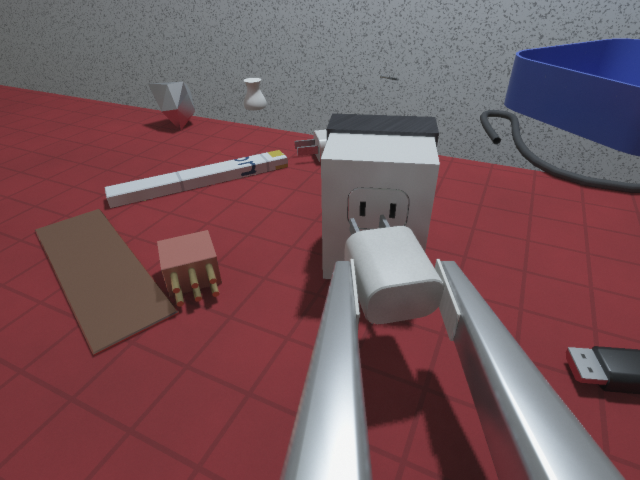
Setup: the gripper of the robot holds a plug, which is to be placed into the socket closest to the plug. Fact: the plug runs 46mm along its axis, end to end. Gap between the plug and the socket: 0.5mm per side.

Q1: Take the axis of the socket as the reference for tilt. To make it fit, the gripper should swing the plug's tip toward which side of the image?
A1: Right
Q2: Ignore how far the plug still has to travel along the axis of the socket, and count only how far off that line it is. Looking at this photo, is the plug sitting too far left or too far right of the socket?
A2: It's sitting too far left.
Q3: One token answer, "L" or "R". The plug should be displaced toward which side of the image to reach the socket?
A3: R
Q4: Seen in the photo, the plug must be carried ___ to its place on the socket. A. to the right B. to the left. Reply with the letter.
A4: A
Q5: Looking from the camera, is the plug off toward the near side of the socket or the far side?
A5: Far side
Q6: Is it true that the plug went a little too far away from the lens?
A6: Yes
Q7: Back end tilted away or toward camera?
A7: away
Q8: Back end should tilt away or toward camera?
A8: toward
